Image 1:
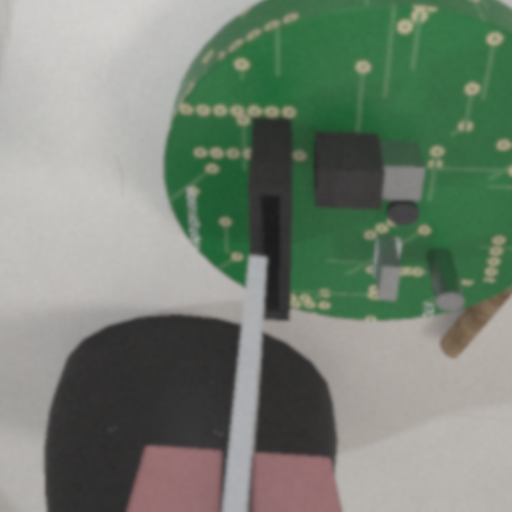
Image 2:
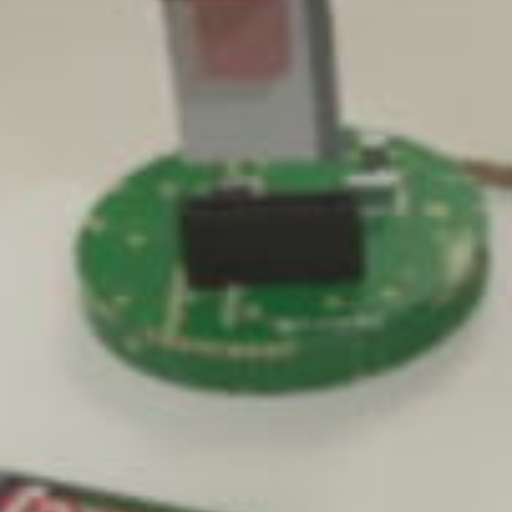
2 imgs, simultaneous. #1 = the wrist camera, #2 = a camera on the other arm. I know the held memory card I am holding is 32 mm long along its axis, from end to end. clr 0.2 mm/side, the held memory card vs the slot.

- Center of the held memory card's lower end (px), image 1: (255, 316)
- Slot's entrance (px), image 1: (270, 259)
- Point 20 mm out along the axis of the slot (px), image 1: (267, 408)
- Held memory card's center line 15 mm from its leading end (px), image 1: (244, 443)
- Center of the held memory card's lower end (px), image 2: (263, 158)
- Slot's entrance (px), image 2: (269, 201)
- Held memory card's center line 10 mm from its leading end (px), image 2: (257, 100)
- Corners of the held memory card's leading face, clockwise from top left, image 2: (184, 156), (344, 152), (343, 159), (182, 163)
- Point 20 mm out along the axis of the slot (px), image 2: (257, 86)
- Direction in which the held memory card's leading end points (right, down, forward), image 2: [0.03, 0.87, 0.49]
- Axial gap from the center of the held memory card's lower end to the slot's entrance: 9 mm
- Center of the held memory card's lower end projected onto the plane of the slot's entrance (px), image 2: (268, 208)
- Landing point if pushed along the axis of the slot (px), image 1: (257, 258)
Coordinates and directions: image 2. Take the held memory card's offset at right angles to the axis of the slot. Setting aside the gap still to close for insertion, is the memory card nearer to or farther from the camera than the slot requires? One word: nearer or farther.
nearer
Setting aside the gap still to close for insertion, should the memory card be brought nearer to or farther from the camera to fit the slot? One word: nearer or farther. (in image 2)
farther
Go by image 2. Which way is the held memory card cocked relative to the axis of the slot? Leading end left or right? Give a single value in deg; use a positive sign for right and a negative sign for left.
0
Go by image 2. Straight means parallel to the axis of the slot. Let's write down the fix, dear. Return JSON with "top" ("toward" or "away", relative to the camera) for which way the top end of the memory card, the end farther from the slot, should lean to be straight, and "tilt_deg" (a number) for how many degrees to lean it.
{"top": "away", "tilt_deg": 2}
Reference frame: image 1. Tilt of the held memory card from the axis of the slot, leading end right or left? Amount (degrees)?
2° right
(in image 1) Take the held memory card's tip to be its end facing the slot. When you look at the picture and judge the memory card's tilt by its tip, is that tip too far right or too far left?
The tip is too far right.
